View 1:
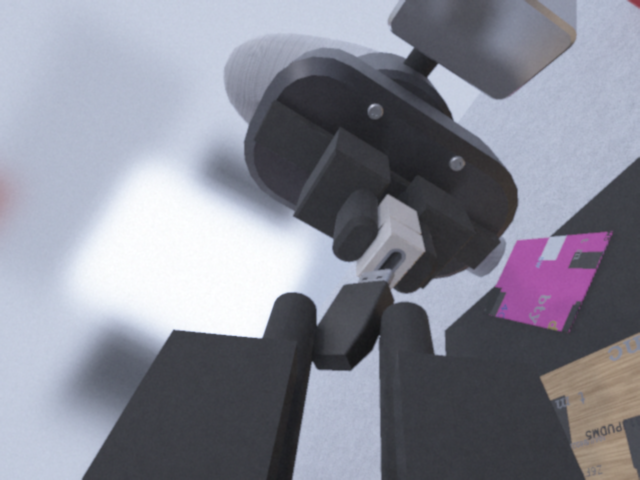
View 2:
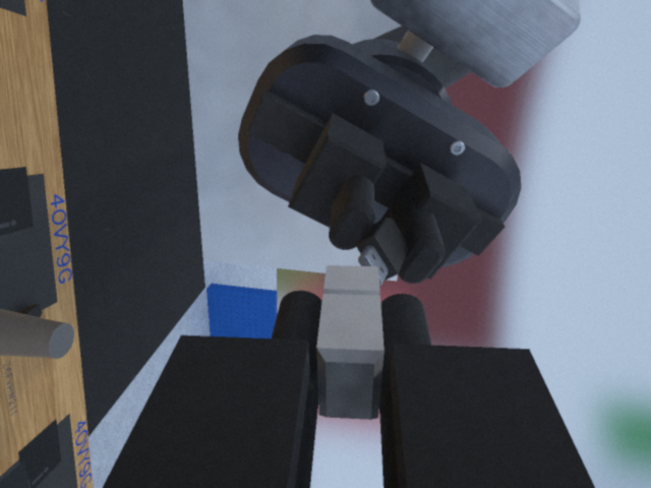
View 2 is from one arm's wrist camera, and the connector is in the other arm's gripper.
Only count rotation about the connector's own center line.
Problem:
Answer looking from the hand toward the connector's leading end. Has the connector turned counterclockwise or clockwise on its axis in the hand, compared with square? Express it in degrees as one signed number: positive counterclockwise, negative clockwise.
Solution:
+25
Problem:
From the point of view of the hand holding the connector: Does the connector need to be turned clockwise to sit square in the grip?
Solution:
yes
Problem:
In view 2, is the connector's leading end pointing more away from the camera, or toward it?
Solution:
toward
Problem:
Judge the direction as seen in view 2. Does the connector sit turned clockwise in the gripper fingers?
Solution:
yes
